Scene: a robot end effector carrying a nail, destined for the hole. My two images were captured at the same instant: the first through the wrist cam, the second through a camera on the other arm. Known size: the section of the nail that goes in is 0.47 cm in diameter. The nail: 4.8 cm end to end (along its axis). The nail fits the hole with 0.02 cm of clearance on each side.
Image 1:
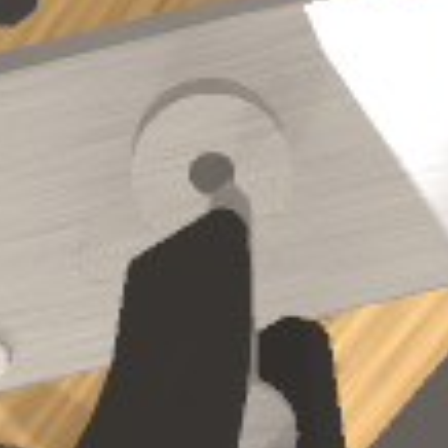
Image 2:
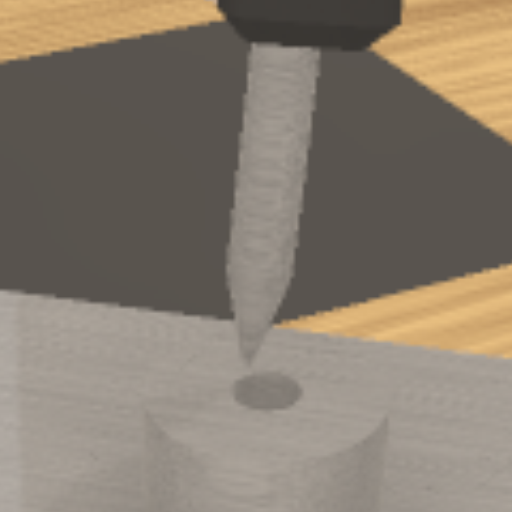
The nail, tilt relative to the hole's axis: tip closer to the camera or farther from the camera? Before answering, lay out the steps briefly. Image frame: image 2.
Tip at [247, 362]
20 mm back along its center line: [279, 103]
If it were straight, that would be at [248, 112]
The difference has a component of 12.3 px farther from the camera
At about 5.84 px/mm, that's 12.3 / 5.84 = 2.1 mm
Its rear end leans asin(2.1 / 20) = 6° that way, so its tip points closer to the camera
Answer: closer

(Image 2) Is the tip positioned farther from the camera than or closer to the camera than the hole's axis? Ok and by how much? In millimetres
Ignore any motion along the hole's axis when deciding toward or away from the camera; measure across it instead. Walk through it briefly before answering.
Image 2: tip at [247, 362], hole at [266, 391]
Image 1: tip at [229, 182], hole at [212, 173]
Let g be the gap along the axis, d the offset away from image 2's camera, and s the offset to the right in image 2
s ≈ -1.5 mm
In image 2 it looks 2.1 mm out along the axis: 0.84 g + 0.54 d = 2.1
In image 1 it looks 1.2 mm out along the axis: 0.27 g + 0.91 d + 0.32 s = 1.2
Solving: g = 1.6 mm, d = 1.4 mm
Answer: 1.4 mm farther

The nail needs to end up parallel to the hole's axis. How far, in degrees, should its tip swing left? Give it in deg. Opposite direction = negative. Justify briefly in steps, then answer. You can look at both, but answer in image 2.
Tip at [247, 362]
20 mm back along its center line: [279, 103]
If it were straight, that would be at [248, 112]
The difference has a component of 30.5 px right
At about 14.48 px/mm, that's 30.5 / 14.48 = 2.1 mm
Its rear end leans asin(2.1 / 20) = 6° that way, so its tip points left
Answer: -6

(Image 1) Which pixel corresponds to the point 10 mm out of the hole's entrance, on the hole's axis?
[215, 199]

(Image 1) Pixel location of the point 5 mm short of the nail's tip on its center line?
[229, 200]

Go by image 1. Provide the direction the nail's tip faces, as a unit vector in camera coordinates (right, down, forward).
[0.00, -0.48, 0.88]

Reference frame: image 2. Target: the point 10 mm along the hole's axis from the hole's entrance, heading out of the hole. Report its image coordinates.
[269, 271]

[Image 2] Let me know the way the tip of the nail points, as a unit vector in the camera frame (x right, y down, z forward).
[-0.03, 0.91, 0.42]

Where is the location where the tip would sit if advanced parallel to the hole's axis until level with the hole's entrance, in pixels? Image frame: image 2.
[246, 381]

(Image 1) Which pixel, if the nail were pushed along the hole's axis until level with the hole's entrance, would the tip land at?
[228, 178]

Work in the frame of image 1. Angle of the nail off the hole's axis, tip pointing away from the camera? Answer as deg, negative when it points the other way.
-8

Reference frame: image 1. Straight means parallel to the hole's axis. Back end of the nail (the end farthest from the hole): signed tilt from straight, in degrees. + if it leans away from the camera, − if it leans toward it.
8°
